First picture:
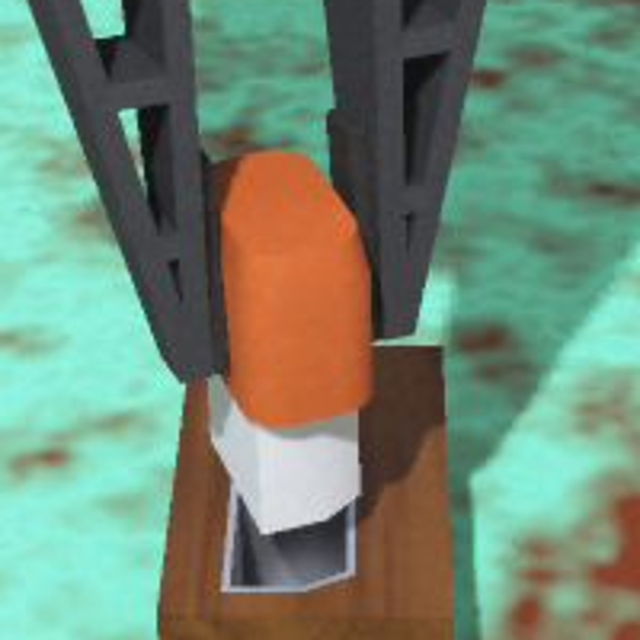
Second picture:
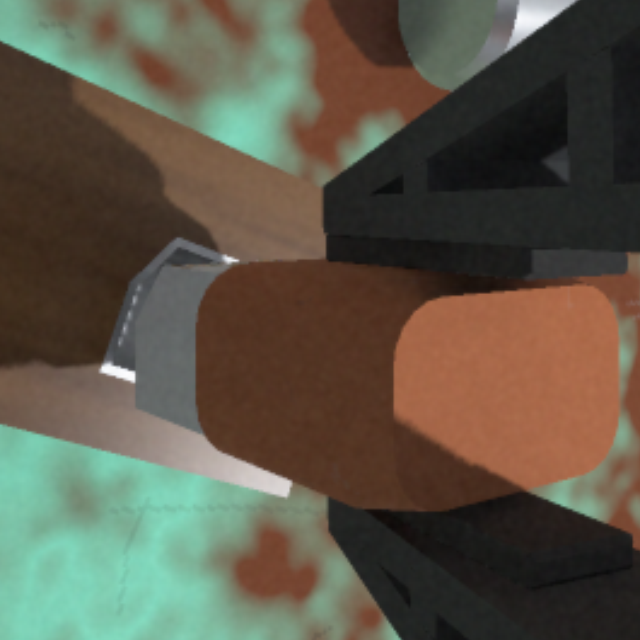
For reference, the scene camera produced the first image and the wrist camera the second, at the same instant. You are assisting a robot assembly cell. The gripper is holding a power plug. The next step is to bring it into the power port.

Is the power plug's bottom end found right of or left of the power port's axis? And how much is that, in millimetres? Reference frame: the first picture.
left, 0.1 mm

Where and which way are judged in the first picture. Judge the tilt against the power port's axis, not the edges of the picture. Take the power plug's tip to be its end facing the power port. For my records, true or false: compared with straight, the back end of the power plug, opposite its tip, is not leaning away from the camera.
True

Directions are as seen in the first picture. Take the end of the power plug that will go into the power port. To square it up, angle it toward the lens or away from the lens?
Toward the lens

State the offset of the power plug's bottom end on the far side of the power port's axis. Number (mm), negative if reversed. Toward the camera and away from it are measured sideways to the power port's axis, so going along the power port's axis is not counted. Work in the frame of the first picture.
2.9

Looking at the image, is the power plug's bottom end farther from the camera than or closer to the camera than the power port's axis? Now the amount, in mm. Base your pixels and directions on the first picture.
farther, 2.9 mm

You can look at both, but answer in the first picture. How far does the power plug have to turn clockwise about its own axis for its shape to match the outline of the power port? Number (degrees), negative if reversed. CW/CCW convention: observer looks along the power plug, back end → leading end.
21.1
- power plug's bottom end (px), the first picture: [288, 475]
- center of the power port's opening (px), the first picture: [290, 535]
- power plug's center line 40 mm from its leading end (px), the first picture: [276, 204]
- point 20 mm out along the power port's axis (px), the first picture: [285, 402]
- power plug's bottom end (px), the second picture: [223, 328]
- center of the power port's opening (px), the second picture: [214, 328]
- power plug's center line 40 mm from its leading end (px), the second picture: [511, 390]
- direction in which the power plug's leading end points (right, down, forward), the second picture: [-0.57, 0.00, 0.82]
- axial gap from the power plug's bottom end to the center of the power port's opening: 7.2 mm
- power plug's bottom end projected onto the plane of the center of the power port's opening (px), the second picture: [192, 322]
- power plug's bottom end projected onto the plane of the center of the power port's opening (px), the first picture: [289, 522]
